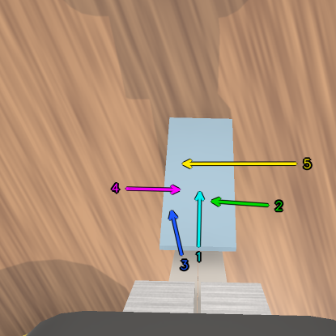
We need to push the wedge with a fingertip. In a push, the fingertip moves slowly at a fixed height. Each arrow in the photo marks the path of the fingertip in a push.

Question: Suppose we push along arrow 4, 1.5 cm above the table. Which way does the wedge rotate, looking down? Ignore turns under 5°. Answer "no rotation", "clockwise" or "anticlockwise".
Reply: no rotation
